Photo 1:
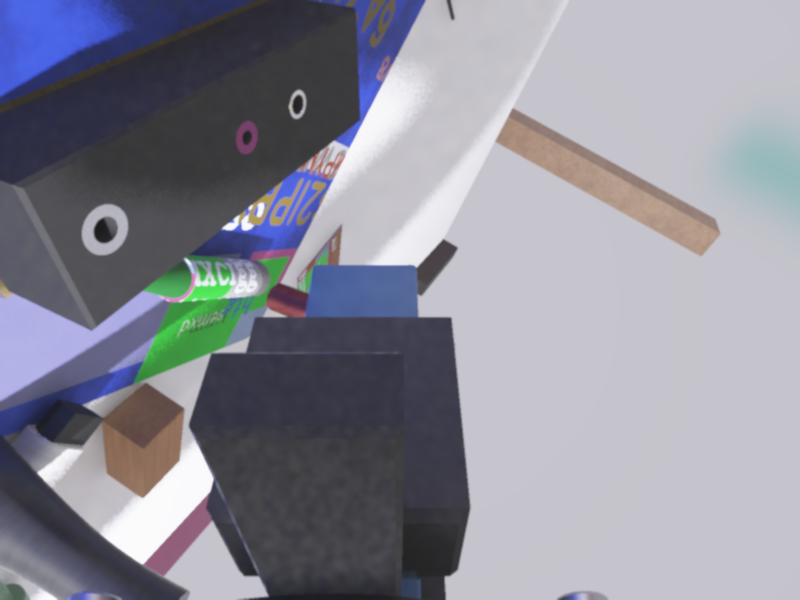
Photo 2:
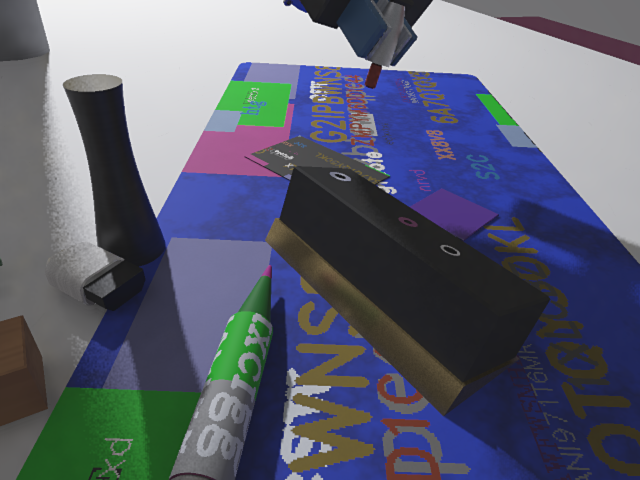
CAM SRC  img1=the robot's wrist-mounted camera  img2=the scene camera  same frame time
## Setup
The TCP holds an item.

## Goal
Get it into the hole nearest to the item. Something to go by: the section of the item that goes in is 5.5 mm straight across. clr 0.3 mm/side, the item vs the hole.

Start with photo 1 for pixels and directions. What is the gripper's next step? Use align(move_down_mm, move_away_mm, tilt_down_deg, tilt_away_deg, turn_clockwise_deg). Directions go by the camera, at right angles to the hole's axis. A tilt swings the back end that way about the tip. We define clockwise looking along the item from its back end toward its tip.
align(-0.1, 0.1, 0, 0, 0)
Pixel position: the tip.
[273, 295]
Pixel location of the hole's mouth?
[105, 230]
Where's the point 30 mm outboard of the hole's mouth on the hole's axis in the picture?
[213, 271]
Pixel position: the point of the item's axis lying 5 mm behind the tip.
[294, 303]
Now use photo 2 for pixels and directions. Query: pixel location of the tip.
[369, 87]
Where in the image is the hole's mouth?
[340, 176]
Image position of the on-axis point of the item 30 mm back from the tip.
[392, 18]
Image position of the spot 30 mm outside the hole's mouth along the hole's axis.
[359, 118]
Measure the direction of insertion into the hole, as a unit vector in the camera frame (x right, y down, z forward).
[-0.28, 0.86, 0.42]
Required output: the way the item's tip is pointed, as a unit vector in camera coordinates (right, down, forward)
[-0.29, 0.86, 0.42]
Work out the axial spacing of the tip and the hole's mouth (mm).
44.7 mm
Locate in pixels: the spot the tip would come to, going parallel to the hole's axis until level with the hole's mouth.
[340, 176]
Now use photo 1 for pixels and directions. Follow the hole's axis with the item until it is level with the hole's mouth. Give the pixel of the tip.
[105, 230]
